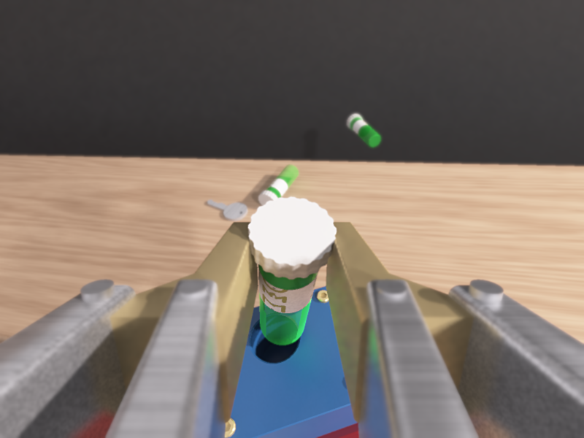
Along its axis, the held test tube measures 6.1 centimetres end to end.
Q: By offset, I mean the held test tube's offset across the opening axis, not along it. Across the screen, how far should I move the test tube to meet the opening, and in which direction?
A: 5 mm to the left
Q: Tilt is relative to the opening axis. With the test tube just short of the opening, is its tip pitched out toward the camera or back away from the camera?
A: Back away from the camera
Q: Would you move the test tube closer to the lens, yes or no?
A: Yes
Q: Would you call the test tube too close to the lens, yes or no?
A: No
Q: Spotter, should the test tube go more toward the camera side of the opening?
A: Yes
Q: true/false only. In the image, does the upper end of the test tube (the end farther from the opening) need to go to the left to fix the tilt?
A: true
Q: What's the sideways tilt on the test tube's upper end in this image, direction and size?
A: Right, 8°
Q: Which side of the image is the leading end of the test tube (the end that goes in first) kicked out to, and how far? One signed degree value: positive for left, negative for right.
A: 8°
